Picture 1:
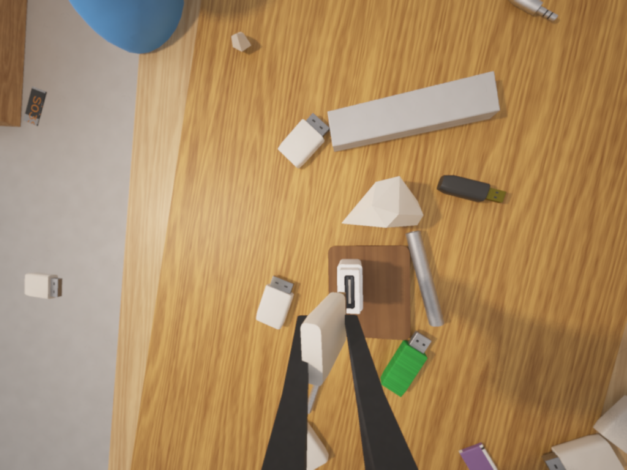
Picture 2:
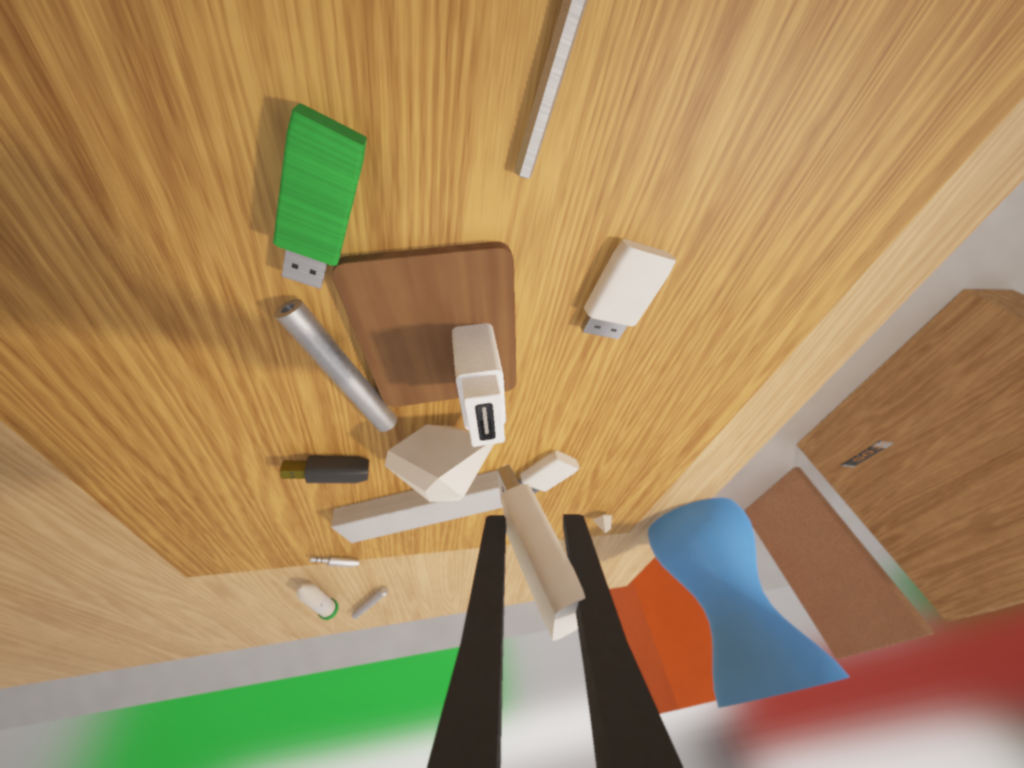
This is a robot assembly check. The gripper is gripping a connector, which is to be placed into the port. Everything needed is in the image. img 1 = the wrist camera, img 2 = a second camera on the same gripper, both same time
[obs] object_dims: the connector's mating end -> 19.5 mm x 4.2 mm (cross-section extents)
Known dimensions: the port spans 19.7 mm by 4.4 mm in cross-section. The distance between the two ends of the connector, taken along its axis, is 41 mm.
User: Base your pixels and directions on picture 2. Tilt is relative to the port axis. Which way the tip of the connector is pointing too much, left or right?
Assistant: It points too much to the left.
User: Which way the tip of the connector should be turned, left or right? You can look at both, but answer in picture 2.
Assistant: It should be turned to the right.
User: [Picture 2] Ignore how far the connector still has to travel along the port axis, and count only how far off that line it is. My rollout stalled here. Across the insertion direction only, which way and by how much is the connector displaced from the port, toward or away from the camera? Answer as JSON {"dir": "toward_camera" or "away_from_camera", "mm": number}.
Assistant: {"dir": "toward_camera", "mm": 1.9}
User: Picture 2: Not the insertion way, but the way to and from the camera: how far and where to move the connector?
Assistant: 1.9 mm farther from the camera
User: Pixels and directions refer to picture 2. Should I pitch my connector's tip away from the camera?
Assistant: No.
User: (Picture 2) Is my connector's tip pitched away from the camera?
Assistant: Yes.
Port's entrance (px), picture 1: x=349, y=291
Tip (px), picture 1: x=342, y=309
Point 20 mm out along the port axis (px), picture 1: x=348, y=301
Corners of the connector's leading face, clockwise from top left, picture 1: x=338, y=291, x=346, y=292, x=347, y=327, x=339, y=326
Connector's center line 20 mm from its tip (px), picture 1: x=330, y=327
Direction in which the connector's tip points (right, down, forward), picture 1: [0.39, -0.10, 0.92]
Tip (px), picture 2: x=504, y=484
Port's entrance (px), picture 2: x=485, y=422
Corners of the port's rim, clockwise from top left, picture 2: x=477, y=406, x=489, y=404, x=493, y=437, x=482, y=439
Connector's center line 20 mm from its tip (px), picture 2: x=531, y=541
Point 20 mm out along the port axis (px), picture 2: x=492, y=469
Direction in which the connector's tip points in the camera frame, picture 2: [-0.39, -0.60, 0.70]
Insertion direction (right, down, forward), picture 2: [-0.17, -0.70, 0.69]
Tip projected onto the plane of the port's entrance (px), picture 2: x=493, y=418
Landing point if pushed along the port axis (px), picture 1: x=344, y=294
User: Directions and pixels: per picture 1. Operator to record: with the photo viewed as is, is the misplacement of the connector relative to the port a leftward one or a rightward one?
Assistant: Leftward
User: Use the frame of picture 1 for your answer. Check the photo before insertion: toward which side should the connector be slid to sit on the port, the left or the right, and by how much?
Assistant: The right, 2.7 mm
